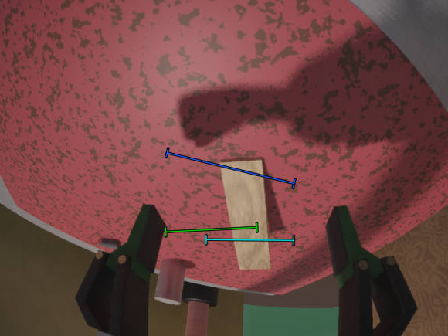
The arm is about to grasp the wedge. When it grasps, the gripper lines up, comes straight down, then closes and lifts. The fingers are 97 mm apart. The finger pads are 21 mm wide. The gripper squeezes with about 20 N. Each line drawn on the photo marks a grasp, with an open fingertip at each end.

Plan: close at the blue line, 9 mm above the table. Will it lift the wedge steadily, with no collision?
No
